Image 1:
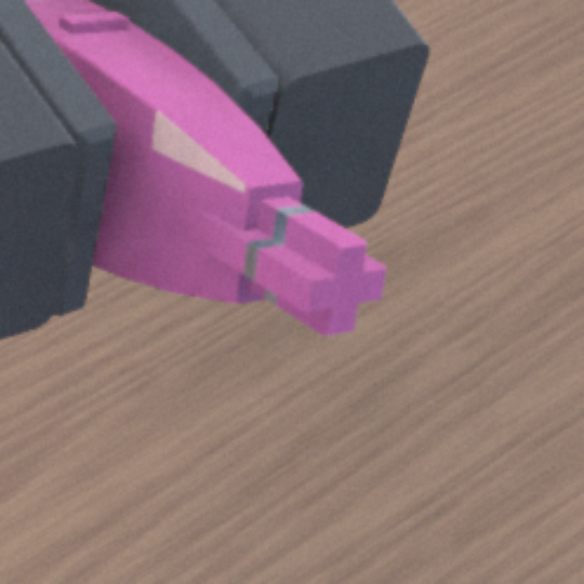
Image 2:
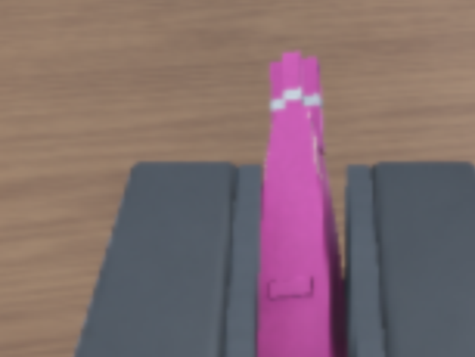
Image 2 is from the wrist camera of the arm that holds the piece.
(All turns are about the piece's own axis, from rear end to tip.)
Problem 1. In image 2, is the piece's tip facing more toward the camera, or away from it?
away
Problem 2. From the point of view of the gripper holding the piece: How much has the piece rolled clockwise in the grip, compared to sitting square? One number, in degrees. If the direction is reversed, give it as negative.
-10
